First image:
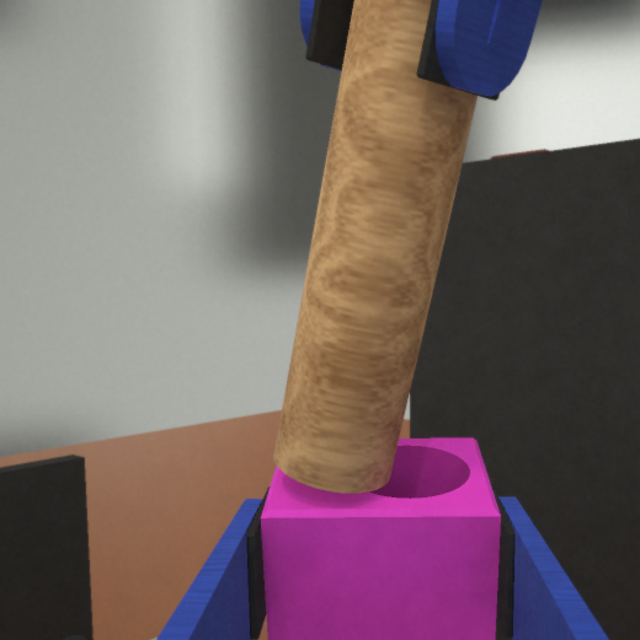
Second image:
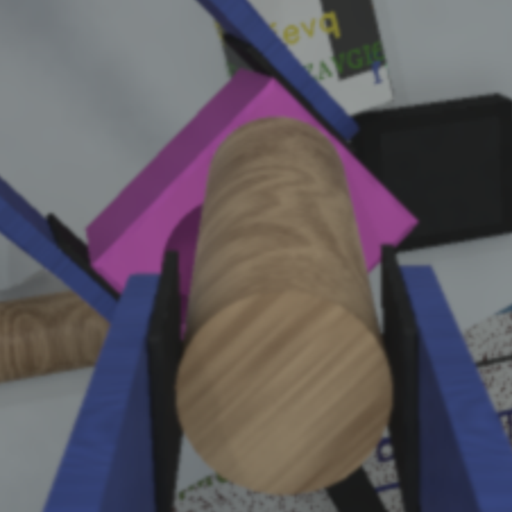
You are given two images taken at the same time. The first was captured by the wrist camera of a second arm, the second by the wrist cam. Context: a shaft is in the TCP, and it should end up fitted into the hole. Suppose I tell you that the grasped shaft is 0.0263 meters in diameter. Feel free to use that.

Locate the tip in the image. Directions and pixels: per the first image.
x=332, y=464

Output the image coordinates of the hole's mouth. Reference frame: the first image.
x=408, y=469

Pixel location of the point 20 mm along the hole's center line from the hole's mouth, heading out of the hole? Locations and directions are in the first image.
x=408, y=388

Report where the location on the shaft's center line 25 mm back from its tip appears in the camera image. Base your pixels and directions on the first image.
x=353, y=359

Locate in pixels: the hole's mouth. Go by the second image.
x=235, y=269

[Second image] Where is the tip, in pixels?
x=276, y=184

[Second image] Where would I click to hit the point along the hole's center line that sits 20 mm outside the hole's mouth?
x=250, y=289

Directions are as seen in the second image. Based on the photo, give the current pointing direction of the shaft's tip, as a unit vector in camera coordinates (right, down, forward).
[0.01, -0.19, 0.98]

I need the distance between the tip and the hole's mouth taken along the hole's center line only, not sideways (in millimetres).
4.7

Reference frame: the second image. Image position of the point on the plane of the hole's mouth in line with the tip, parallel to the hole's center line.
x=272, y=181

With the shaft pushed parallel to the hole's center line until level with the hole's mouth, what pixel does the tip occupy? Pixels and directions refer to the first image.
x=333, y=483

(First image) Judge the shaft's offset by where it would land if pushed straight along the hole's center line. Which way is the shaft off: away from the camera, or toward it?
toward

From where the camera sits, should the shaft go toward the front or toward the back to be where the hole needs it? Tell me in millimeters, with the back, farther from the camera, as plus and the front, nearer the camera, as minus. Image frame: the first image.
+6.5 mm

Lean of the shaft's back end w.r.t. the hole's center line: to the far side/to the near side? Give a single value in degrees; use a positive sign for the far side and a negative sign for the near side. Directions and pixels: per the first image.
-1

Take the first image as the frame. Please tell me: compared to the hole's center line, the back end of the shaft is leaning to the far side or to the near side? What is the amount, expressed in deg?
1° to the near side

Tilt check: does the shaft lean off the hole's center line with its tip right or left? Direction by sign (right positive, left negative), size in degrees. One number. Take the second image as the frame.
9
